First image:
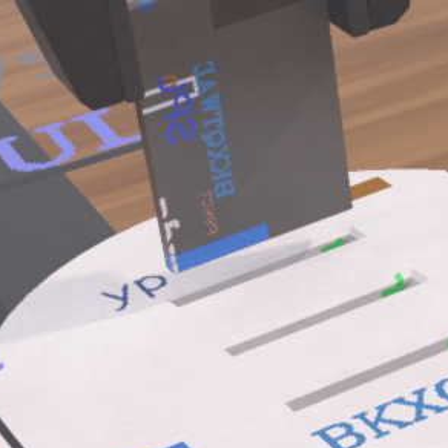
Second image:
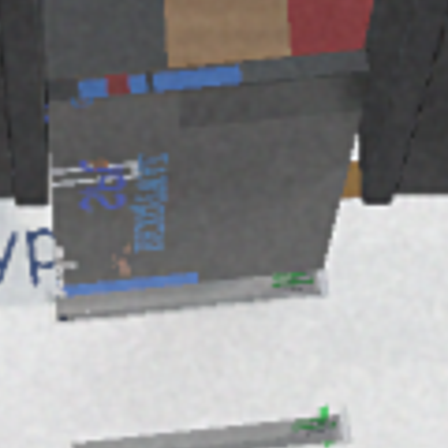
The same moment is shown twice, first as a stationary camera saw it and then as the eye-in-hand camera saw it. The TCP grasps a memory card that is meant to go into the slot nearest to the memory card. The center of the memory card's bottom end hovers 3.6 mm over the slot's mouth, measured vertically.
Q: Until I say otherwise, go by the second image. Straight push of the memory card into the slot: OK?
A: Yes. It's lined up and straight, so guide it straight in.
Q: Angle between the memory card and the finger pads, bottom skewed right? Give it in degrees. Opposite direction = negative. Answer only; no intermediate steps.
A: -0.1
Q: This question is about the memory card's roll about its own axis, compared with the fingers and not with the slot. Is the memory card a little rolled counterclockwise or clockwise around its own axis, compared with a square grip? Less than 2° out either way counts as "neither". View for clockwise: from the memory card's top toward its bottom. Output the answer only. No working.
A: counterclockwise
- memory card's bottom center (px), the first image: (261, 238)
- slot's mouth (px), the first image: (265, 265)
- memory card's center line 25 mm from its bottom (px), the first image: (229, 38)
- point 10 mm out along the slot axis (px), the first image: (253, 190)
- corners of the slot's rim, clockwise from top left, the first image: (169, 296), (348, 229), (359, 236), (178, 304)
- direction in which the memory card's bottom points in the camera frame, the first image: [0.15, 0.82, 0.55]
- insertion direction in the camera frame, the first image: [0.15, 0.82, 0.55]
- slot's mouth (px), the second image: (187, 291)
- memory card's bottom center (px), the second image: (189, 274)
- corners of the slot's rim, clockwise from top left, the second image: (54, 292), (317, 265), (321, 291), (57, 318)
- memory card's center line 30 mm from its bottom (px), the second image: (206, 90)
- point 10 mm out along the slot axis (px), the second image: (192, 240)
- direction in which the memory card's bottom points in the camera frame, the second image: [-0.01, 0.23, 0.97]
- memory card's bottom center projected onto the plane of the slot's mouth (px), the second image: (187, 291)
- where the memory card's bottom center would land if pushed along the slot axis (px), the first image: (265, 265)
